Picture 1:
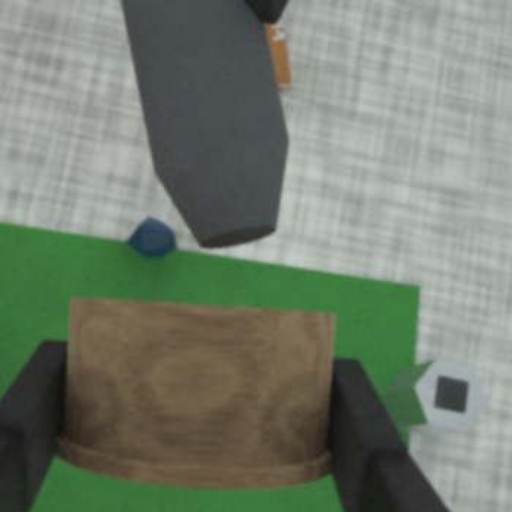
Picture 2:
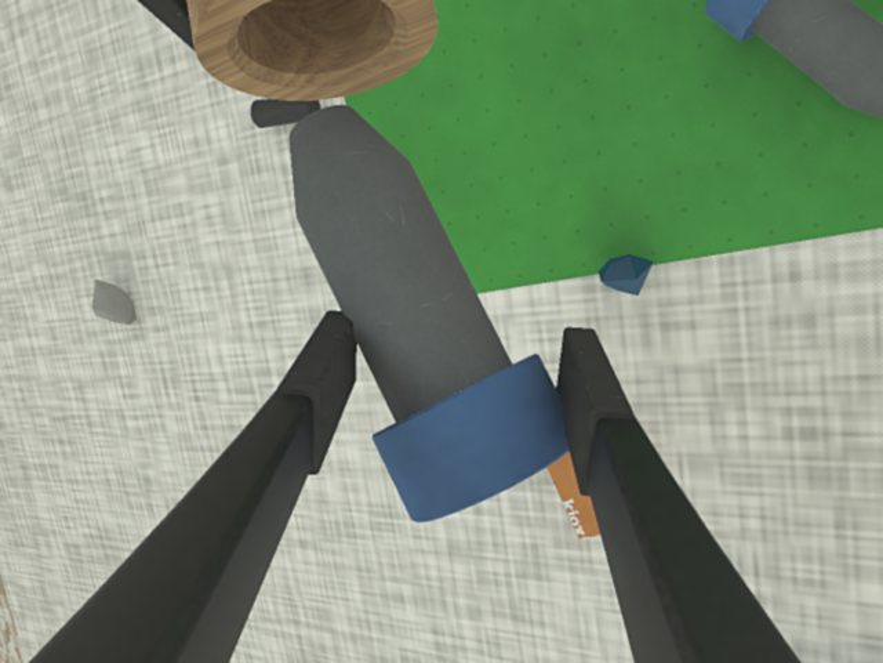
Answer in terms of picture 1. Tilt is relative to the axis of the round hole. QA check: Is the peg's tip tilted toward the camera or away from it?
The tip is tilted 6° toward the camera.
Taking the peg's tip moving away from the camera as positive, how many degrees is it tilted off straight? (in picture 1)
-6°
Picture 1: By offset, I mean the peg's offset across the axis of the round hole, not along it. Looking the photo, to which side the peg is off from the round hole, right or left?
Right
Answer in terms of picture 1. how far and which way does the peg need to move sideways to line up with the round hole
5.2 mm left
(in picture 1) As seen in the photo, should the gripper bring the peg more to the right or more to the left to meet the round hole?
It should bring it more to the left.
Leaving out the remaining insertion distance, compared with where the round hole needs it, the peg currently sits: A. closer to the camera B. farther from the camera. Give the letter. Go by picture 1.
B
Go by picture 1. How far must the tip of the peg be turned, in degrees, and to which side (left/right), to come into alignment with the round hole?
15 degrees, left
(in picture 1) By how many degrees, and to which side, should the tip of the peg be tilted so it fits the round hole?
15° to the left
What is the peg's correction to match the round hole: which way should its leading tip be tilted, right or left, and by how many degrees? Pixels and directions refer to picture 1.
Left, 15 degrees
